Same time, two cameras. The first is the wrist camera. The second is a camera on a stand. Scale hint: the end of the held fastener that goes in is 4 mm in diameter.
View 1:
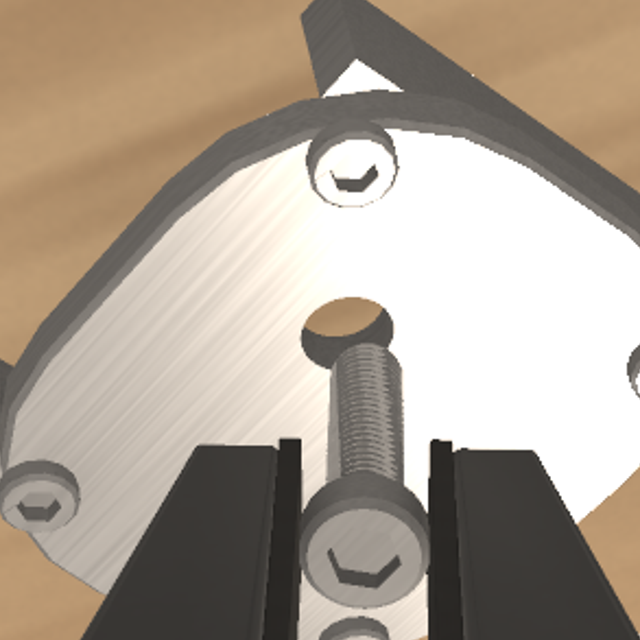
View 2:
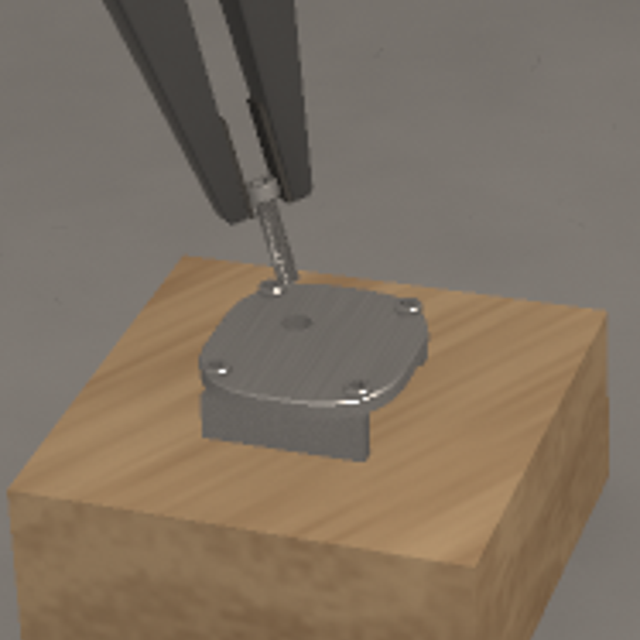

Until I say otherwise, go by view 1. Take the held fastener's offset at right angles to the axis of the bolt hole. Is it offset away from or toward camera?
Toward
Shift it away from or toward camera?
Away
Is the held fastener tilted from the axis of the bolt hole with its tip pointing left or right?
right
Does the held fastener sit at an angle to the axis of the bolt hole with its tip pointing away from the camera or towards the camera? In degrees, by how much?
15° away
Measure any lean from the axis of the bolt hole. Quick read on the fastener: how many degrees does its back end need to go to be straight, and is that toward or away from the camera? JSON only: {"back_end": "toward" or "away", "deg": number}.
{"back_end": "away", "deg": 15}
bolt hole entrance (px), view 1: (347, 334)
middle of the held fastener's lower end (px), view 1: (366, 373)
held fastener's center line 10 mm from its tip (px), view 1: (365, 464)
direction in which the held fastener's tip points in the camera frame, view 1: [0.01, -0.55, 0.83]
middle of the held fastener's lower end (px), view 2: (289, 281)
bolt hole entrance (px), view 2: (296, 322)
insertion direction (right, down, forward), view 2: [0.09, 0.90, 0.44]
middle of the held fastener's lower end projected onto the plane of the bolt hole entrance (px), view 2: (290, 315)
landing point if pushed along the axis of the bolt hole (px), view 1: (348, 295)
